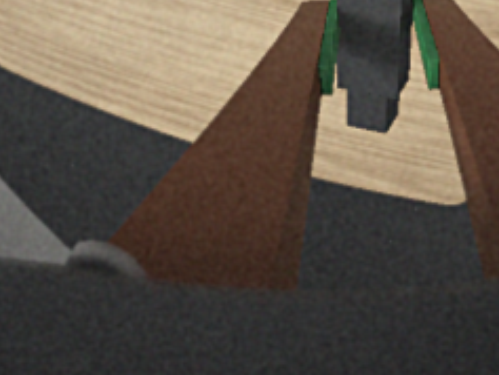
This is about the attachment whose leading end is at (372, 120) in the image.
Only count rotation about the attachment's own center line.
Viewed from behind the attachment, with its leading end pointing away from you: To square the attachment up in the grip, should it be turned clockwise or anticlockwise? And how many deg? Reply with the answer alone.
20 deg anticlockwise
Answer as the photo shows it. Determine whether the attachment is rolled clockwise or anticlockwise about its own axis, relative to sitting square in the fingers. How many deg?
20 deg clockwise
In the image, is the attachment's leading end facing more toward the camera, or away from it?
away
